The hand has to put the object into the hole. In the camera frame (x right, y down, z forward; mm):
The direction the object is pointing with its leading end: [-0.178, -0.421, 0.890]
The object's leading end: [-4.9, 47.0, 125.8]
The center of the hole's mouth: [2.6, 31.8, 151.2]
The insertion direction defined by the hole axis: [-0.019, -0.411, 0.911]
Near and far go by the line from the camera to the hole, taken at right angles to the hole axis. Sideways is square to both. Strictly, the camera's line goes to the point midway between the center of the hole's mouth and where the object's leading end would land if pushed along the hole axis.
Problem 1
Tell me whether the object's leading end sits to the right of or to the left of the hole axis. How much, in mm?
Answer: 8 mm left
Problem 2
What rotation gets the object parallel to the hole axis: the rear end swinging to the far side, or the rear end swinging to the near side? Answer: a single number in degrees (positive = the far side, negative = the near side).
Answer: -1
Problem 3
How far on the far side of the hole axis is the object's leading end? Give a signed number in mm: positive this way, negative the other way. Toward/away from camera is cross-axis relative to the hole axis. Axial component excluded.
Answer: 3
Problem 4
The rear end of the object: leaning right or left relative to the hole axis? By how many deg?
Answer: 9° right
